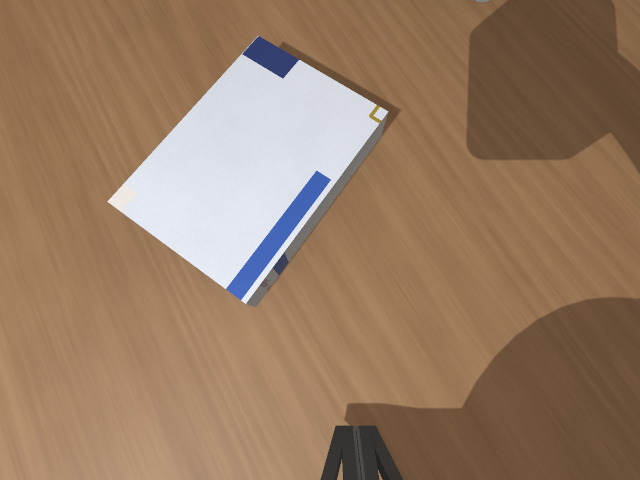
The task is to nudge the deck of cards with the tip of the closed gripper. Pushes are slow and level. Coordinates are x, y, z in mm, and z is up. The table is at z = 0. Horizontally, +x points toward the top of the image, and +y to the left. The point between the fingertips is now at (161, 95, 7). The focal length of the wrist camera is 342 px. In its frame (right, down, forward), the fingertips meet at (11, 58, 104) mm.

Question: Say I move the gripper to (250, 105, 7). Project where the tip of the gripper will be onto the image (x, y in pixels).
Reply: (321, 164)

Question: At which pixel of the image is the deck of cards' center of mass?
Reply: (257, 166)

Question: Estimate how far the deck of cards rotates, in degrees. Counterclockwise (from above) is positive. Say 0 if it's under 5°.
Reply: 18
